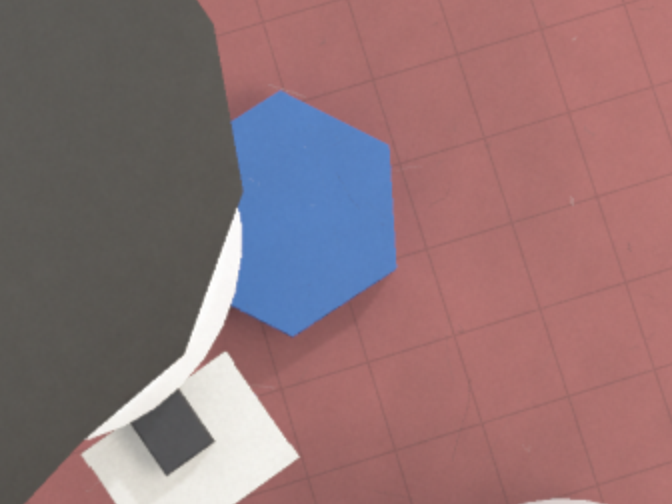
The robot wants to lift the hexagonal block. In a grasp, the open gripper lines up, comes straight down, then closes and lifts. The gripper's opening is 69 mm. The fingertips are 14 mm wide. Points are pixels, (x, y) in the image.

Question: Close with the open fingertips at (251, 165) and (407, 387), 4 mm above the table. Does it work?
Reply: No
